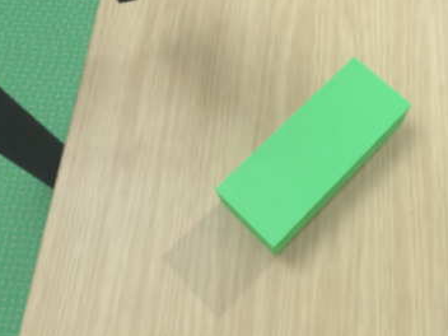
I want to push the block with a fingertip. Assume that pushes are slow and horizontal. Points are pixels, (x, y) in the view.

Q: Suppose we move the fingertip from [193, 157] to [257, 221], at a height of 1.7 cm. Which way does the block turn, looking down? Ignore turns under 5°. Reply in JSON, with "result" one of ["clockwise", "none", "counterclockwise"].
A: {"result": "counterclockwise"}
